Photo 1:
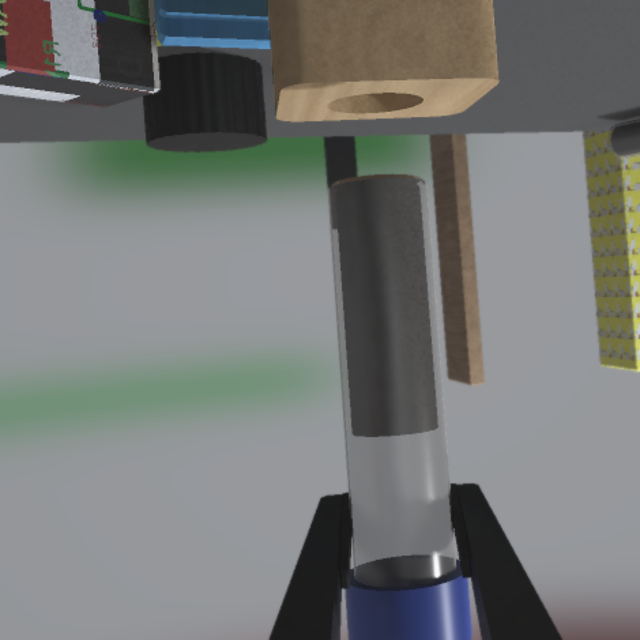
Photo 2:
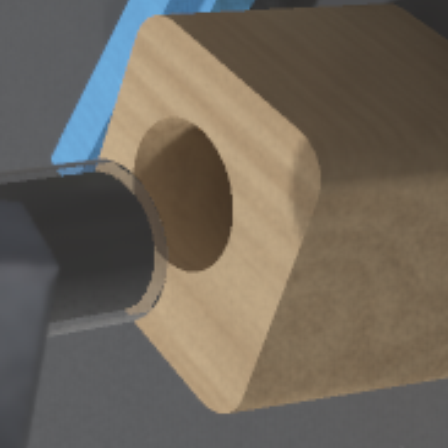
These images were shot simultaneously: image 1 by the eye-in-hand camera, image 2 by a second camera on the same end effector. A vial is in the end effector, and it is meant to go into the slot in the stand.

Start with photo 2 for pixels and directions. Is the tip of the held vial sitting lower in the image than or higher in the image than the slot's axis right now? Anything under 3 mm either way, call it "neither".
lower
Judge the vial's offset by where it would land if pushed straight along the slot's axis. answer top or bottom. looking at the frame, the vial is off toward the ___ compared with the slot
bottom
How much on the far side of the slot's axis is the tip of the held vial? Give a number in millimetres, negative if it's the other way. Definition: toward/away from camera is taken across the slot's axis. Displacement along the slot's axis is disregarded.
-9.7
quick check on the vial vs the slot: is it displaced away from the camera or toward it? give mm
toward the camera, 9.7 mm
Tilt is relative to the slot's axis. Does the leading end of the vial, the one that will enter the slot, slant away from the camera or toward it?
away
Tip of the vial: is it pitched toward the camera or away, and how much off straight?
Away, 3.3°
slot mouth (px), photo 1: [375, 103]
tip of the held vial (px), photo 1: [377, 182]
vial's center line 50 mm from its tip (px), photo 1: [394, 426]
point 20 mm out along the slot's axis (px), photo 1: [382, 194]
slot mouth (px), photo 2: [180, 193]
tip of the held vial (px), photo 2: [117, 238]
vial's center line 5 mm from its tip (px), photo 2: [86, 243]
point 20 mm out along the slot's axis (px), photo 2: [60, 205]
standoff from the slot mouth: 18.5 mm
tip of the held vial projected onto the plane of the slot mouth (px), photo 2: [233, 225]
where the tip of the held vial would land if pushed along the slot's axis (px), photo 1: [370, 93]
